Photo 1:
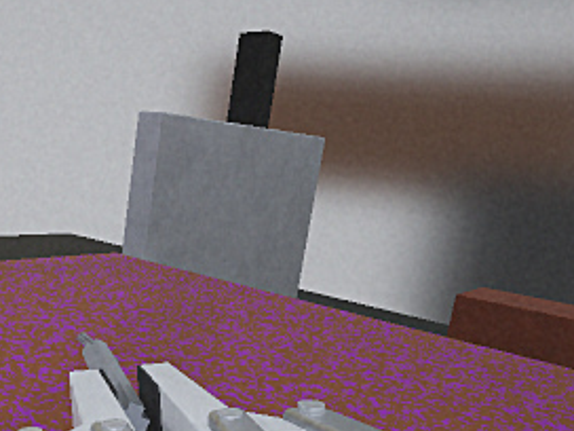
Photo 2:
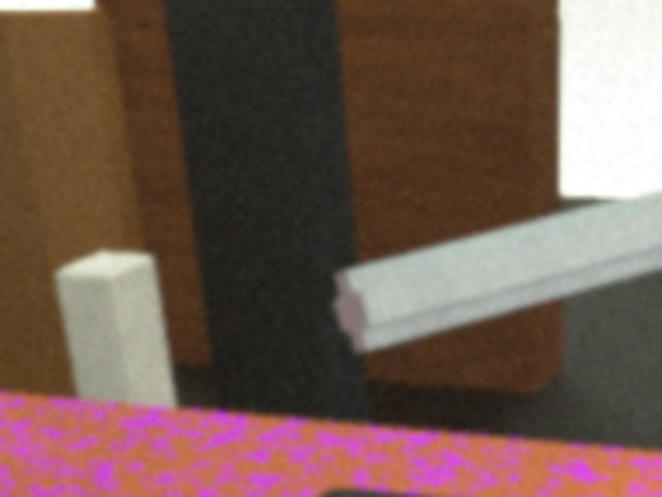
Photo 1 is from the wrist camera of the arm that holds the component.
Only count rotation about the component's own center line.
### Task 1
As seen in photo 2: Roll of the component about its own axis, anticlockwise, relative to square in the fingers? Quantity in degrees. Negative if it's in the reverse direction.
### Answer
27
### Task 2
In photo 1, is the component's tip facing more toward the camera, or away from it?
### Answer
away
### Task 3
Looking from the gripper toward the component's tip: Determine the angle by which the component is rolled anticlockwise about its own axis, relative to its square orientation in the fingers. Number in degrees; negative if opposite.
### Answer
-27
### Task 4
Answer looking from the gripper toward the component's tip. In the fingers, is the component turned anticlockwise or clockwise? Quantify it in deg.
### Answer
clockwise, 27°
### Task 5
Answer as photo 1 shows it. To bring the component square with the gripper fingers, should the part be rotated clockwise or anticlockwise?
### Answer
anticlockwise
